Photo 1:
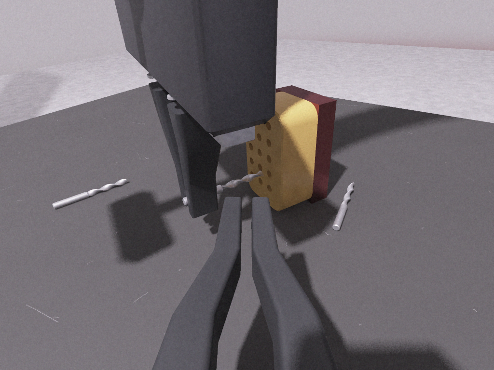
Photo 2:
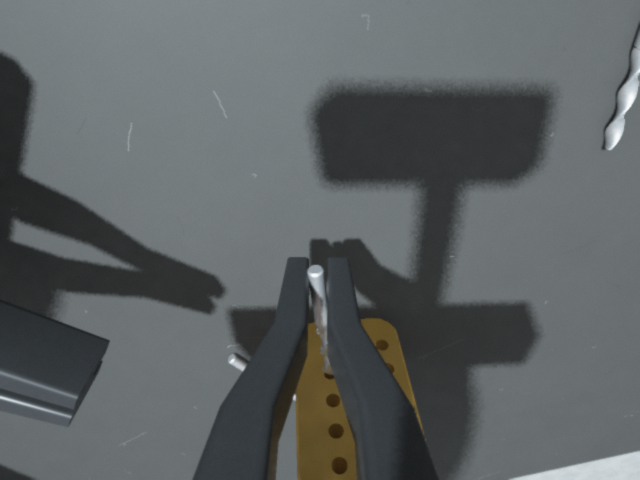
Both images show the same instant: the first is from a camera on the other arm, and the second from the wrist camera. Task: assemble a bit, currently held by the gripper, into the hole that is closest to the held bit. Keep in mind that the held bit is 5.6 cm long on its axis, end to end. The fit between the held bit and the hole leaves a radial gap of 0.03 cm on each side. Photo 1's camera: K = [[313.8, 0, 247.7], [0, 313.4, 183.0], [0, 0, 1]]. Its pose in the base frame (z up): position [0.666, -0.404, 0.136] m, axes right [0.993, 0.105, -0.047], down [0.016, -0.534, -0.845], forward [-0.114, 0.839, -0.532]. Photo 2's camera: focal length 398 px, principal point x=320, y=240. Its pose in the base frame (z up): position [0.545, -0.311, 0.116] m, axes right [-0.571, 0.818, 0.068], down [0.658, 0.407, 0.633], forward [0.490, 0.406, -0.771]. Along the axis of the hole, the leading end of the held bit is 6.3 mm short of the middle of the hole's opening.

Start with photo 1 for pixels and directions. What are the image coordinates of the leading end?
x=261, y=173

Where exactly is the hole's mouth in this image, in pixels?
x=269, y=174

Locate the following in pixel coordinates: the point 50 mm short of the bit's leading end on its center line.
x=193, y=198

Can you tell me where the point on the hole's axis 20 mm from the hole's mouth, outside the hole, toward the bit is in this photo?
x=243, y=183

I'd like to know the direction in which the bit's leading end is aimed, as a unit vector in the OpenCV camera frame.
[0.83, -0.31, 0.46]

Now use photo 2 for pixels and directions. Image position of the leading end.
x=328, y=371

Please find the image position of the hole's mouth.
x=330, y=373

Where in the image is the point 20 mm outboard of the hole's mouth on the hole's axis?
x=329, y=343

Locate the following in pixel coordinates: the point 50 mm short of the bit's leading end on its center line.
x=317, y=282

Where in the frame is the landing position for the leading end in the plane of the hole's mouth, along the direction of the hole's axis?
x=328, y=380

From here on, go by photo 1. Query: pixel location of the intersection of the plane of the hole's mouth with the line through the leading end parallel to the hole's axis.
x=269, y=170

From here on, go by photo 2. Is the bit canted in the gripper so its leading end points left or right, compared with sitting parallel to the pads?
Right

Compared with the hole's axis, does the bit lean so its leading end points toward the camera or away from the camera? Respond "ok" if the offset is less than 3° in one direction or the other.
ok

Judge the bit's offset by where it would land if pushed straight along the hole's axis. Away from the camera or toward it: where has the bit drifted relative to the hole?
Toward it

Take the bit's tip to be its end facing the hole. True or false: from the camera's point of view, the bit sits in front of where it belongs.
True

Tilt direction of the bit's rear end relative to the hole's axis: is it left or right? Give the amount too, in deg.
Left, 3°

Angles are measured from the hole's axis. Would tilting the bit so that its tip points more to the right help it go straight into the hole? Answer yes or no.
no

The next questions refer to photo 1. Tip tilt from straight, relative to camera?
3° away from the camera.

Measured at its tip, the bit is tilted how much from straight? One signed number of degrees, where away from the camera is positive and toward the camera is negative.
+3°

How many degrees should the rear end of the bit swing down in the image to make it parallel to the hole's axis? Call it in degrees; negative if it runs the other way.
-1
